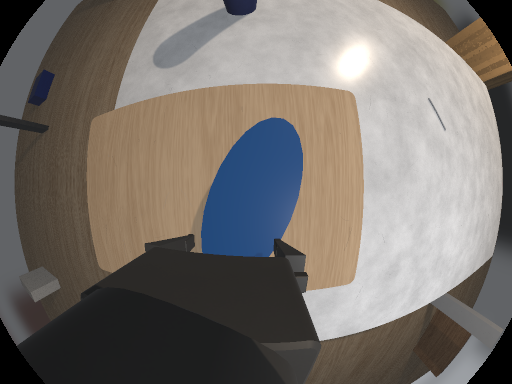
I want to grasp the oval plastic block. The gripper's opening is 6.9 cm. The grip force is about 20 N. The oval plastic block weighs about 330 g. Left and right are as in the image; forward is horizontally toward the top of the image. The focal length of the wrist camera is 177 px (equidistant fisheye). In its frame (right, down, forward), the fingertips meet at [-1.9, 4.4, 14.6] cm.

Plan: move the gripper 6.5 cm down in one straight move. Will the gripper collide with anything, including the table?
Yes.

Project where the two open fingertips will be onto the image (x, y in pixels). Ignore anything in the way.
[212, 224] and [269, 226]

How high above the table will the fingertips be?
-1.4 cm
